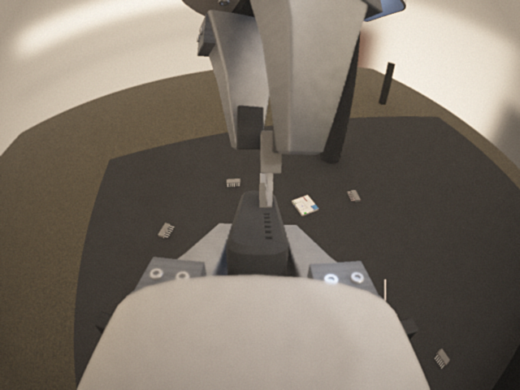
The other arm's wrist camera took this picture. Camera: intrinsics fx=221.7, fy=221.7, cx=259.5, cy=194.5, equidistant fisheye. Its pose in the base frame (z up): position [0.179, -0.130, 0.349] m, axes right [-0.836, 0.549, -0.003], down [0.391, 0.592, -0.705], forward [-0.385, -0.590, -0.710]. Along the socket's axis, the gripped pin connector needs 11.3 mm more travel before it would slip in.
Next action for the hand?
It's lined up and straight, so slide it straight in.
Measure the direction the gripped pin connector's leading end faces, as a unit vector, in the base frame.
[0.31, 0.43, -0.85]
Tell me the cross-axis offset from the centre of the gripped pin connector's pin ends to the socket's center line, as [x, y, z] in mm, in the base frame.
[-0.1, 0.1, 0.0]
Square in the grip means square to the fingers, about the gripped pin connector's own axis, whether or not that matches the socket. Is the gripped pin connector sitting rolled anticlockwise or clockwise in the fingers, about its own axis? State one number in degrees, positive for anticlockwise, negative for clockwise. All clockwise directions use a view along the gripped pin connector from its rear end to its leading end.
-24.5
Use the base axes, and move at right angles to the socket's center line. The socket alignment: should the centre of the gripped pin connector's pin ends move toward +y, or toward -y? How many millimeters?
+y, 0.1 mm
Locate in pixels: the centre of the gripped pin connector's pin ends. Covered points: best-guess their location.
(267,195)
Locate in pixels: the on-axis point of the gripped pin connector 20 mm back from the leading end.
(269,142)
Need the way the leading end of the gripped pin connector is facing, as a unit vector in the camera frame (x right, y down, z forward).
[-0.02, 0.97, 0.23]
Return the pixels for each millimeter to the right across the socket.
2.6
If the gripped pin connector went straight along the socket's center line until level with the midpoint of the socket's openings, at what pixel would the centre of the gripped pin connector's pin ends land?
(267,224)
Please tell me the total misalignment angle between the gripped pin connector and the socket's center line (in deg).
0.1°
